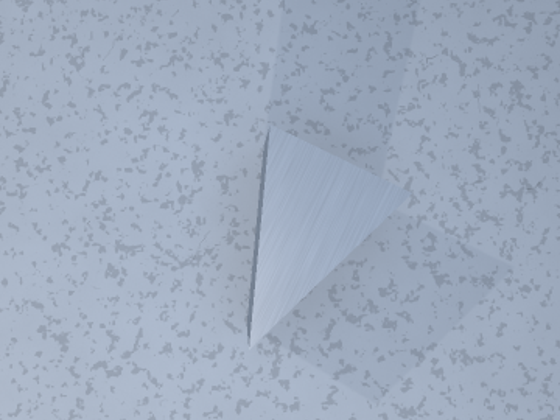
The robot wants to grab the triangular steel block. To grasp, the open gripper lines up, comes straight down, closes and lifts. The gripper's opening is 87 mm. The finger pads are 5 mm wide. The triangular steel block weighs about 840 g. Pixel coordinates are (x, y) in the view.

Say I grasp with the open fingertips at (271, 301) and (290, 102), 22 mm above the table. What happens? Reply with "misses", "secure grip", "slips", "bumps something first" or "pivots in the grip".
bumps something first
